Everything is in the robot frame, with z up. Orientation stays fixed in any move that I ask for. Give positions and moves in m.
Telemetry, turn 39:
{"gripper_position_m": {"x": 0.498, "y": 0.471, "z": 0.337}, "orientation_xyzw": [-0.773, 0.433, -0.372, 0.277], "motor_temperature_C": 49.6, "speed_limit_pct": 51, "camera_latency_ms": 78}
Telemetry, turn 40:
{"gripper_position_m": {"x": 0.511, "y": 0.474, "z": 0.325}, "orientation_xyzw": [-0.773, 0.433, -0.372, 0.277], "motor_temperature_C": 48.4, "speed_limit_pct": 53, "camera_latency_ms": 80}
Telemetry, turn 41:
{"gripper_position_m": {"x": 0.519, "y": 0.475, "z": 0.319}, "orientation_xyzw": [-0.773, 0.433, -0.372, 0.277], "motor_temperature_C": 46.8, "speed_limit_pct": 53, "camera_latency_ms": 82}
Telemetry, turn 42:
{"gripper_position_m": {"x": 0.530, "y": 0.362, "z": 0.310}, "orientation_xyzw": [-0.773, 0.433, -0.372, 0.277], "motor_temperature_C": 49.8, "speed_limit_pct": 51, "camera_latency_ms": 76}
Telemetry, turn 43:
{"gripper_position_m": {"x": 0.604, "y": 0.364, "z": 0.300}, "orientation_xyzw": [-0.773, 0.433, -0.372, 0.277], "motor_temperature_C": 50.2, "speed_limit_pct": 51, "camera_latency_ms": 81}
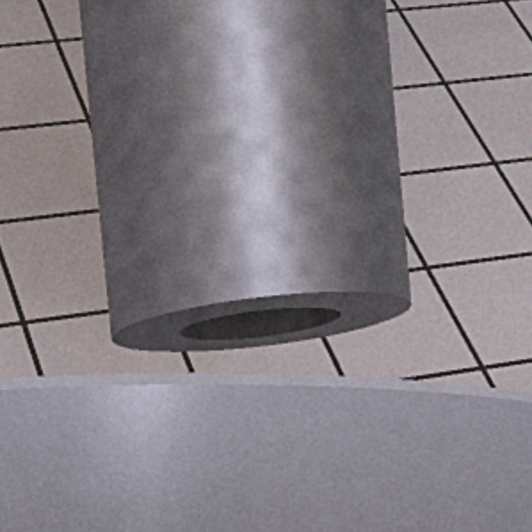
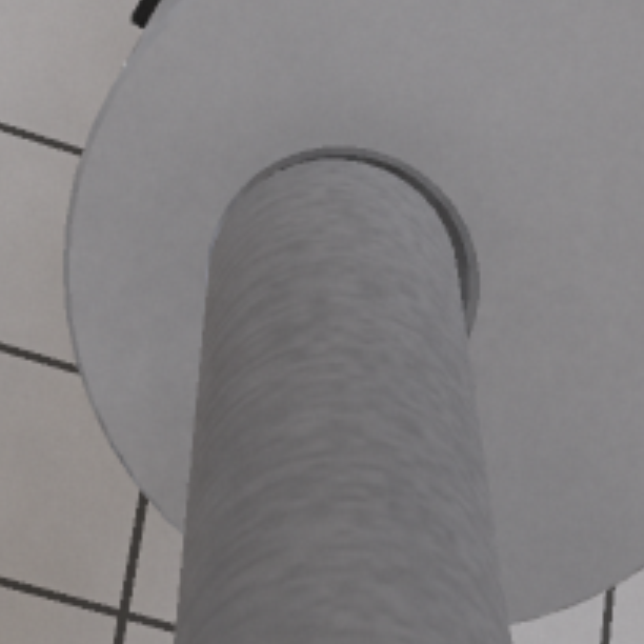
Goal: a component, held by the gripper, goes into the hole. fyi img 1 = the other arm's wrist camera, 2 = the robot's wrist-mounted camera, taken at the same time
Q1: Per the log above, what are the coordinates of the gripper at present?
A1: {"x": 0.604, "y": 0.364, "z": 0.300}
